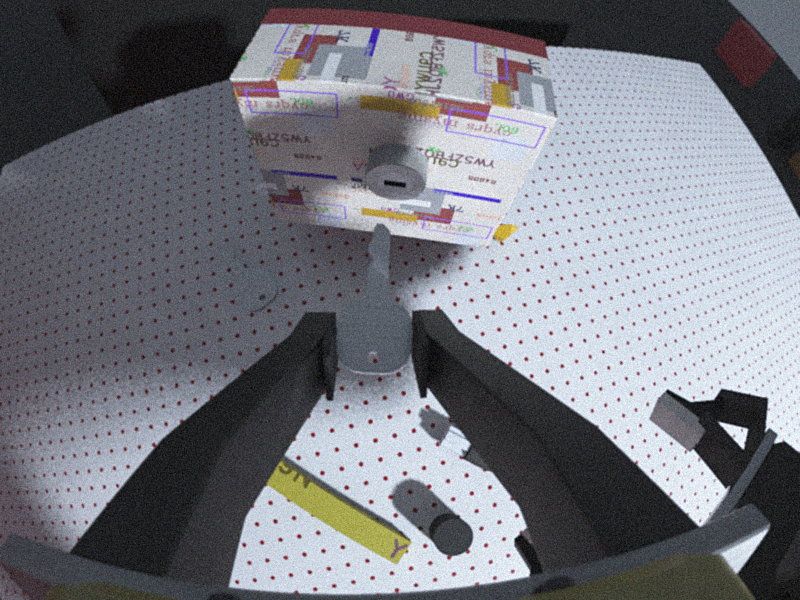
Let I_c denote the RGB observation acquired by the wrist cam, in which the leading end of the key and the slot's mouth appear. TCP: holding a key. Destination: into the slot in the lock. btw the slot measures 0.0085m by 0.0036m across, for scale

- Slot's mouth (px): (395, 183)
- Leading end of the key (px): (380, 225)
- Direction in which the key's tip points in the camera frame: [0.03, -0.95, 0.32]
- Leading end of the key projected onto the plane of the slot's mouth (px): (387, 183)
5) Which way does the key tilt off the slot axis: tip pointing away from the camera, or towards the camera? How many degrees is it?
Towards, 0.9 degrees
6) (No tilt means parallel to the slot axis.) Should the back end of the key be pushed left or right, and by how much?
Left, 5.3°
